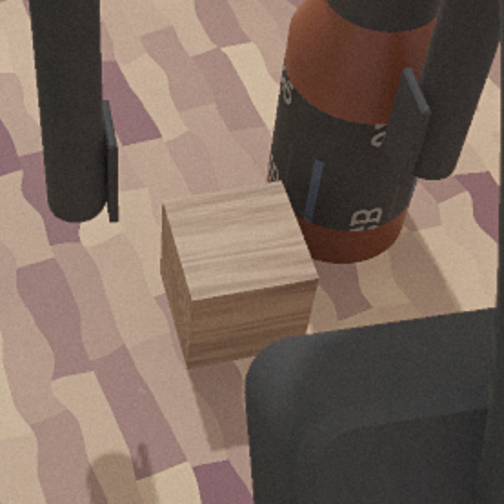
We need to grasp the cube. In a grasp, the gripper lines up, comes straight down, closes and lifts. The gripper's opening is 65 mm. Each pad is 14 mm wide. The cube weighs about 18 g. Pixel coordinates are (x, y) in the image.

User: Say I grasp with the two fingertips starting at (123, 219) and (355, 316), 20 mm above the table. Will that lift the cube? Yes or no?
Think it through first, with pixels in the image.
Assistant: Way in: clear.
The fingers overlap it by 12 mm from their tips.
Width at the pads: 43 mm
Once gripped, the pads press on it head-on.
Weight: about 18 g
Center of mass: (234, 275), 0 mm horizontally from the middle of where it's gripped
The pads can hold that.
Answer: Yes
